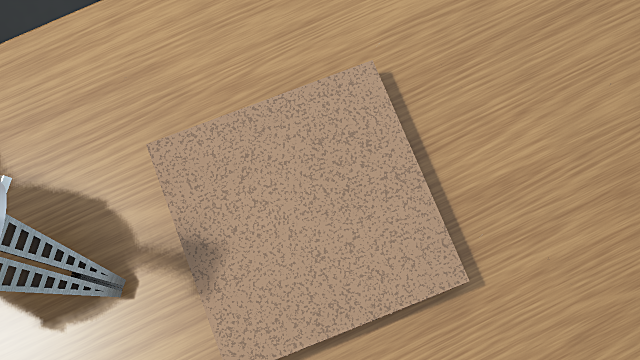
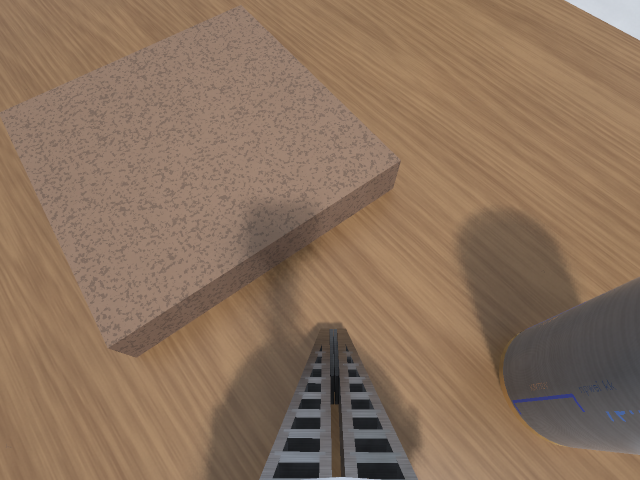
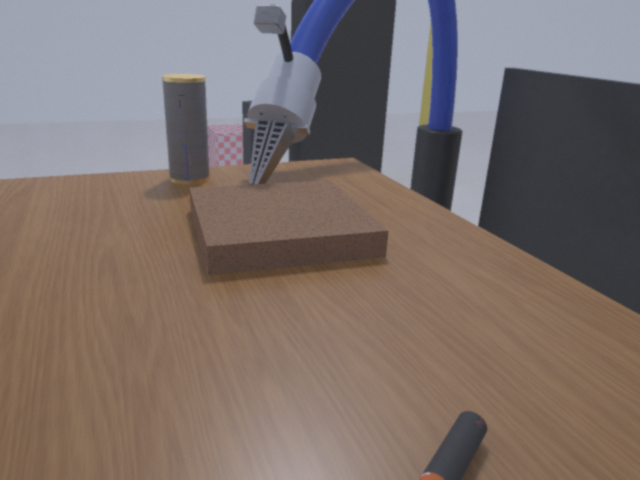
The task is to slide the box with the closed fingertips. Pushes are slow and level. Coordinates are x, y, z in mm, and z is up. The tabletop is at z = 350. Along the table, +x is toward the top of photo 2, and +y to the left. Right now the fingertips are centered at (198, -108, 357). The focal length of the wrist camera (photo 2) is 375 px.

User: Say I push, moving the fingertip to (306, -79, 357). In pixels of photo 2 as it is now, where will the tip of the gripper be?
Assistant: (282, 160)

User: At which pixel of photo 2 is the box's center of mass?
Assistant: (197, 151)

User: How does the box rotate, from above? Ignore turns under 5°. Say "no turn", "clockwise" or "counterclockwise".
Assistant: counterclockwise
